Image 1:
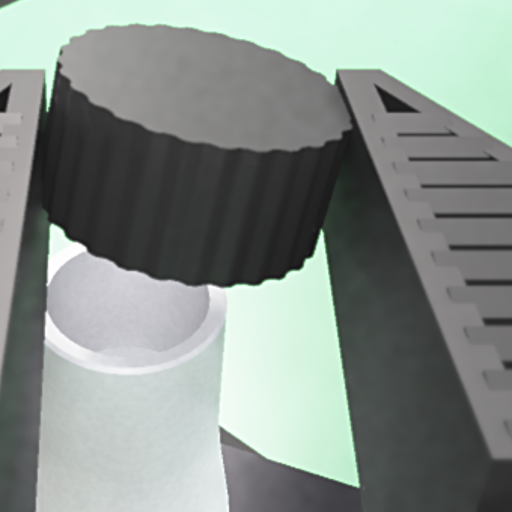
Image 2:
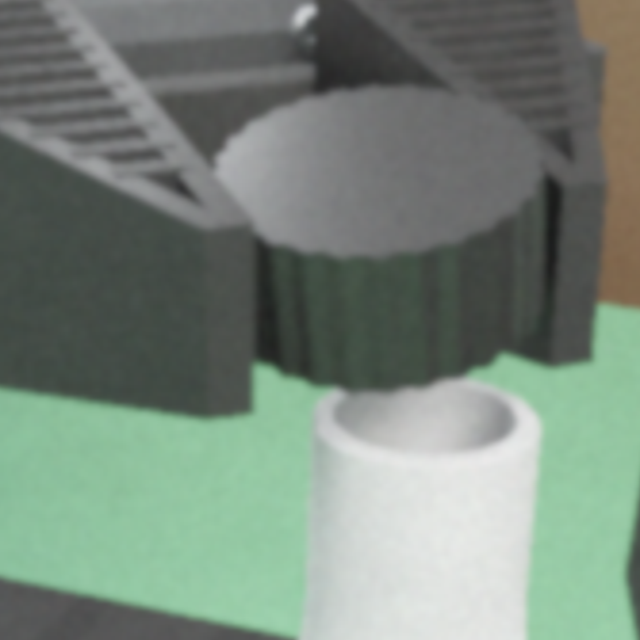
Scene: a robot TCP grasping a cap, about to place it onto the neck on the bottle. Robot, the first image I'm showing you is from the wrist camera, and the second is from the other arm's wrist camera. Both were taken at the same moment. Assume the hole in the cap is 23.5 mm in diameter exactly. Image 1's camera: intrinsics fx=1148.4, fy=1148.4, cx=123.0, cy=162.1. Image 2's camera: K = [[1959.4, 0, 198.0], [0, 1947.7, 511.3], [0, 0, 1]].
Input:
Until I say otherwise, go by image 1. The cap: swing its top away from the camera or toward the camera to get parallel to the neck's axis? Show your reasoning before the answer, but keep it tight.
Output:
If it were straight, the cap would be seen about 50° from end-on
It's seen about 62° from end-on
Its top leans 62 - 50 = 12° away from the camera, so its lower end points toward the camera
Final answer: toward

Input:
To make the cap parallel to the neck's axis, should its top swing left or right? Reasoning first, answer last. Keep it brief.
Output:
Lower end at x=177, y=207
10 mm back along its center line: x=197, y=120
If it were straight, that would be at x=180, y=128
The difference has a component of 17.4 px right
At about 10.18 px/mm, that's 17.4 / 10.18 = 1.7 mm
Its top leans asin(1.7 / 10) = 10° that way, so its lower end points left
Final answer: left
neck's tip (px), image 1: x=127, y=296
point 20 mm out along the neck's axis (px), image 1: x=128, y=150
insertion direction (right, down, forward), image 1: [0.00, 0.79, 0.61]
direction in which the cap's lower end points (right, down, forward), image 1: [-0.18, 0.88, 0.44]
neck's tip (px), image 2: x=425, y=416
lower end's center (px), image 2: x=383, y=299
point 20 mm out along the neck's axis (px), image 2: x=436, y=219
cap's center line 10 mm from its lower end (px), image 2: x=378, y=207
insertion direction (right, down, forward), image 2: [0.00, 0.89, 0.45]
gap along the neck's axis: 12.7 mm
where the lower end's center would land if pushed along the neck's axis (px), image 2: x=377, y=423
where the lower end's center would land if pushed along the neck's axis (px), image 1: x=174, y=296
